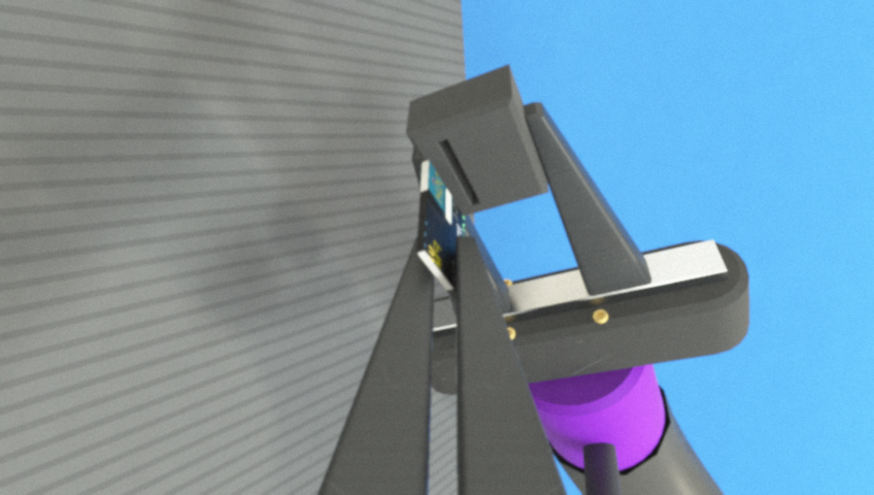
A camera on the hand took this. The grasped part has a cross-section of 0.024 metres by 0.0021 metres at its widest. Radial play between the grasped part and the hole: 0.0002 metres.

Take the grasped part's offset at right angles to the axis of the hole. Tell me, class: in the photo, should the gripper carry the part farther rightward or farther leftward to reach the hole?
It should carry it farther rightward.
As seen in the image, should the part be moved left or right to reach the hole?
Right
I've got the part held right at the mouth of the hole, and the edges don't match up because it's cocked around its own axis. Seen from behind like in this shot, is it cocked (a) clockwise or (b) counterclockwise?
b
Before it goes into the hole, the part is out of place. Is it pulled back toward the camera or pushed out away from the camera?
Pushed out
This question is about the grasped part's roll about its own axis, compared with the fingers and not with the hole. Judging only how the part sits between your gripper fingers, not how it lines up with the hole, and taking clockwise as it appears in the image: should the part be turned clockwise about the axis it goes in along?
Yes
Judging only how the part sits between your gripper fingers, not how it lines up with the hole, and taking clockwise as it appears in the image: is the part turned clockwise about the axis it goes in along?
No
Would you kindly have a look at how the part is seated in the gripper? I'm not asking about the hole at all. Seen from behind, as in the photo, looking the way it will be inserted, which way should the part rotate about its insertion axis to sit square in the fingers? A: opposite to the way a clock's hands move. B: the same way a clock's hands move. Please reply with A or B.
B
